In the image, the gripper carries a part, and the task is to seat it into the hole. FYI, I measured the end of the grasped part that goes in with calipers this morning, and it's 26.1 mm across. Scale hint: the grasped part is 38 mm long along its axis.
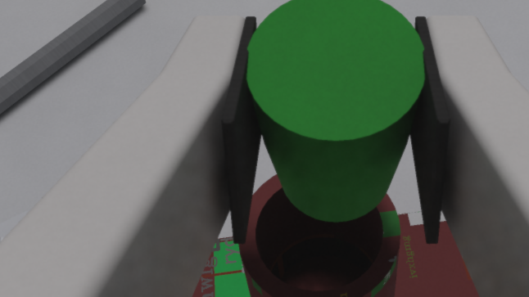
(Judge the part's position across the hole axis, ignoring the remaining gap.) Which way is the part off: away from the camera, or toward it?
away

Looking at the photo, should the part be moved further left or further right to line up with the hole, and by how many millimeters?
Further left, 3.9 mm

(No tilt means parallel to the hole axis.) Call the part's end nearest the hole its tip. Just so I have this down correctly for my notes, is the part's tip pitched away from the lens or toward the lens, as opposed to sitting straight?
Away

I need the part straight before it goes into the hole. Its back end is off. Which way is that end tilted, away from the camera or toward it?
Toward the camera.
